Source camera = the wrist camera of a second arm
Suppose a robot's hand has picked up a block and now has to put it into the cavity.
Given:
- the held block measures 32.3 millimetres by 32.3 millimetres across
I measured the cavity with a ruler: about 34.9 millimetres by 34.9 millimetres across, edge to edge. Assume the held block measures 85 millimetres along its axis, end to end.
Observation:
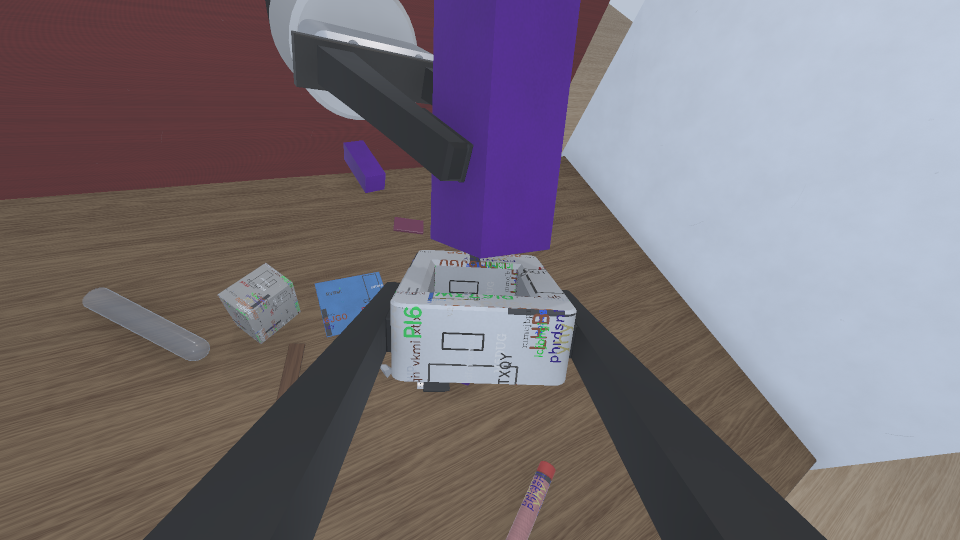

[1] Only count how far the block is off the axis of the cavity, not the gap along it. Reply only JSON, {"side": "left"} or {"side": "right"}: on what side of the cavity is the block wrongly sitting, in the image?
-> {"side": "right"}

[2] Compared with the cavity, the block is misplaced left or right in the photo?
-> Right

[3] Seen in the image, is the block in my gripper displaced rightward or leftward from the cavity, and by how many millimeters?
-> Rightward, 3.1 mm

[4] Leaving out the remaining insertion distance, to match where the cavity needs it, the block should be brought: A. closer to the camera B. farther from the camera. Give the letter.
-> A

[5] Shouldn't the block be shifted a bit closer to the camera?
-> Yes

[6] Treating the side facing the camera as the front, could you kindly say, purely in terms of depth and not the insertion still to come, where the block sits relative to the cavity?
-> Behind it
